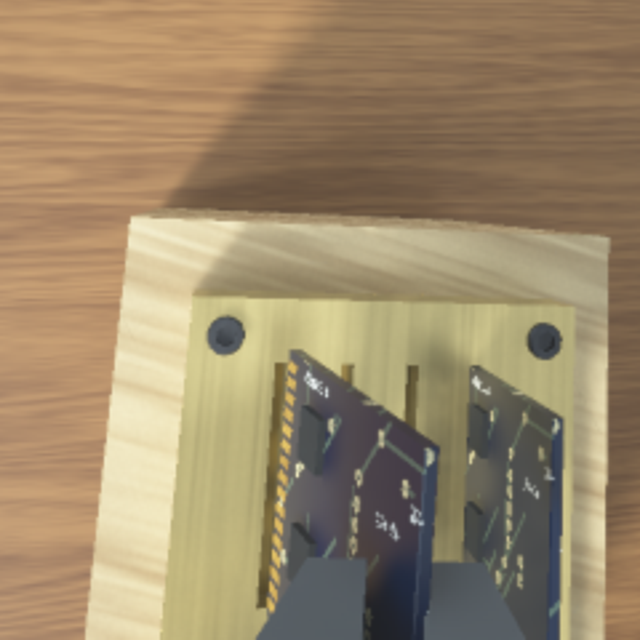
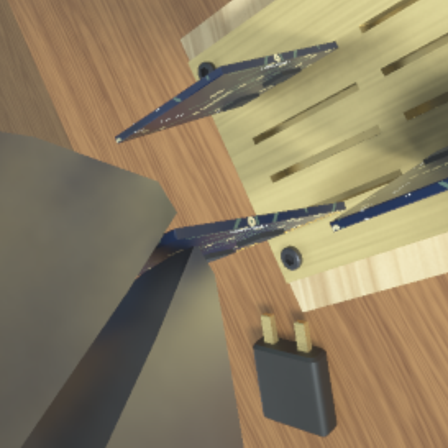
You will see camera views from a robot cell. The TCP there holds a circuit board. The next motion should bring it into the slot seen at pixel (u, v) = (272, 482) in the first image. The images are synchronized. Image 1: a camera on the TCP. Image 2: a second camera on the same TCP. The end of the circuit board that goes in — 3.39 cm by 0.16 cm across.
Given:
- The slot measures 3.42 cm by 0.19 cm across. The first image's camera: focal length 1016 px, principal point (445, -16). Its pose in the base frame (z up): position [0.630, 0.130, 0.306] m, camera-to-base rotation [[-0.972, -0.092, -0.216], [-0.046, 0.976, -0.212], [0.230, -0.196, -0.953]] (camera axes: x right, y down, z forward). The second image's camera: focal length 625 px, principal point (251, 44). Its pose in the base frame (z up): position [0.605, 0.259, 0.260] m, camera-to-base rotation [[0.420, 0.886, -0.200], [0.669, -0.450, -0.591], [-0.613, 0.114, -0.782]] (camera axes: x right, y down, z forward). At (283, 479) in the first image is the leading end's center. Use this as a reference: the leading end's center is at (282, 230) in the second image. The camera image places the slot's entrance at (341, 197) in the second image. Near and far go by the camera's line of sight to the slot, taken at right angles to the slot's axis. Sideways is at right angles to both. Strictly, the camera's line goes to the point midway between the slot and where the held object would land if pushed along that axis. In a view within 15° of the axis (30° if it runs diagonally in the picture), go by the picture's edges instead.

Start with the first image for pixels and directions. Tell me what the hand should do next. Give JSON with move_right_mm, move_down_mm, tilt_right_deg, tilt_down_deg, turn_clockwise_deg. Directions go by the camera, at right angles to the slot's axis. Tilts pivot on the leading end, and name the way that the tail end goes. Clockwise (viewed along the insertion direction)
{"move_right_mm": -0.2, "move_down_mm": 4.9, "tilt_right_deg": -12, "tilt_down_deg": -4, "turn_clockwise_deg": 0}
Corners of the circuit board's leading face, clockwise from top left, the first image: (289, 349), (300, 348), (277, 614), (266, 615)
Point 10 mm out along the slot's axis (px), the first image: (277, 502)
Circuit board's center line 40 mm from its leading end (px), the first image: (398, 610)
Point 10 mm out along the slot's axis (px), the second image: (318, 211)
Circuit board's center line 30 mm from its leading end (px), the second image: (178, 250)
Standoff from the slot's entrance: 18 mm
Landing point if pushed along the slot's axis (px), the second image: (326, 204)
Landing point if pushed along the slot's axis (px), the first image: (274, 448)
